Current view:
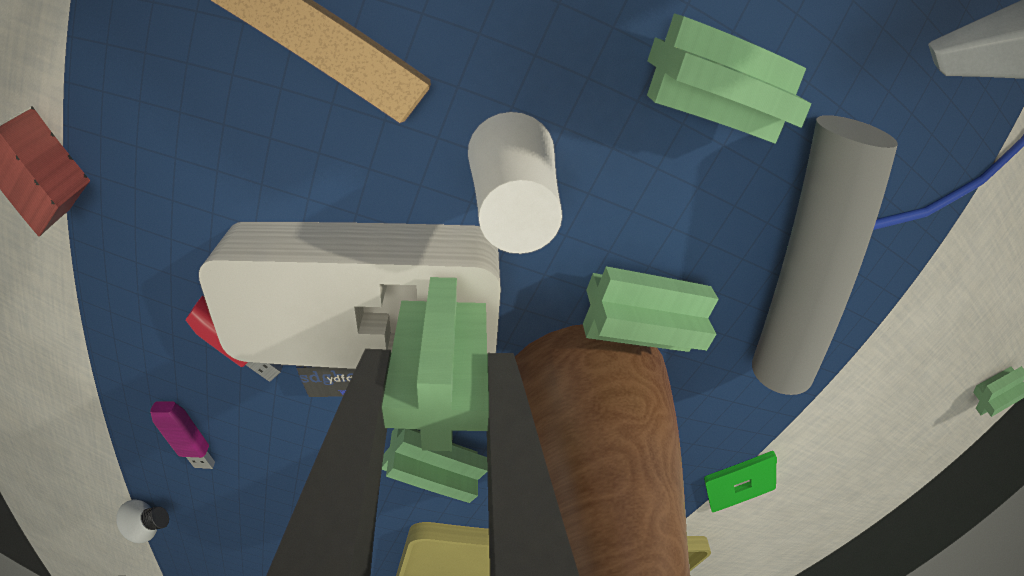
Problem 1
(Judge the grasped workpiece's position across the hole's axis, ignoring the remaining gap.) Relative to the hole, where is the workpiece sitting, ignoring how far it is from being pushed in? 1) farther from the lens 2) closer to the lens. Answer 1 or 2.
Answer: 2

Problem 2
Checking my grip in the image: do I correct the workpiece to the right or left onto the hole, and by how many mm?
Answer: Left, 11 mm

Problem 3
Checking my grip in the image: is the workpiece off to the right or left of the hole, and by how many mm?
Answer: Right, 11 mm
